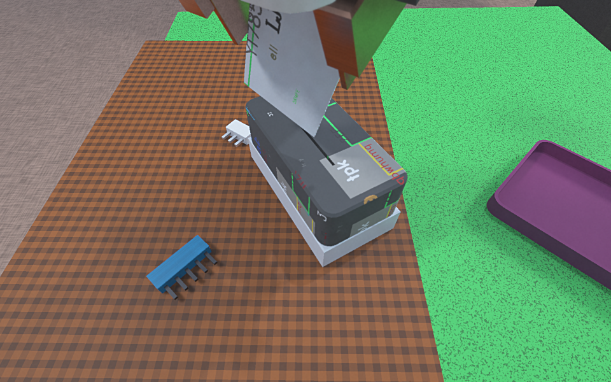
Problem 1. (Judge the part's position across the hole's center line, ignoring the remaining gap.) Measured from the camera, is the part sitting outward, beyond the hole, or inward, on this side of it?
Inward
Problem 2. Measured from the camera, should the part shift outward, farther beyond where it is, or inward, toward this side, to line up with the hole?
Outward
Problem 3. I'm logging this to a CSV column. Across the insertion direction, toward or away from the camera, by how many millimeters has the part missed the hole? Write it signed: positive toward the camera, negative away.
2
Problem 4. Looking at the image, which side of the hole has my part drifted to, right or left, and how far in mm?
Left, 20 mm
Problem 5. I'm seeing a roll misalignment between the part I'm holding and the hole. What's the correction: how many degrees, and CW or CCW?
24° CW
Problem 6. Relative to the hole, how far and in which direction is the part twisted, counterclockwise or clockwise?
It's twisted 24° counterclockwise.
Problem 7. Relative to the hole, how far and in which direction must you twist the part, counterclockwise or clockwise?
Twist it 24° clockwise.
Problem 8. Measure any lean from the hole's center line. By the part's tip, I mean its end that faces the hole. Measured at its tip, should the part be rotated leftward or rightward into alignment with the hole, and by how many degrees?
Rightward, 13°
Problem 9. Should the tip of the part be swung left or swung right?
It should be swung right.
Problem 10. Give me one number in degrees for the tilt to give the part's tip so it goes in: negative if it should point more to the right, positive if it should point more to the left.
-13°
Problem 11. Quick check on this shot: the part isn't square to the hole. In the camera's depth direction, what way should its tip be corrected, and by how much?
Toward the camera, 11°
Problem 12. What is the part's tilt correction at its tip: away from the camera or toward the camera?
The tip needs 11° toward the camera.
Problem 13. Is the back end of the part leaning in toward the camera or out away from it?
toward
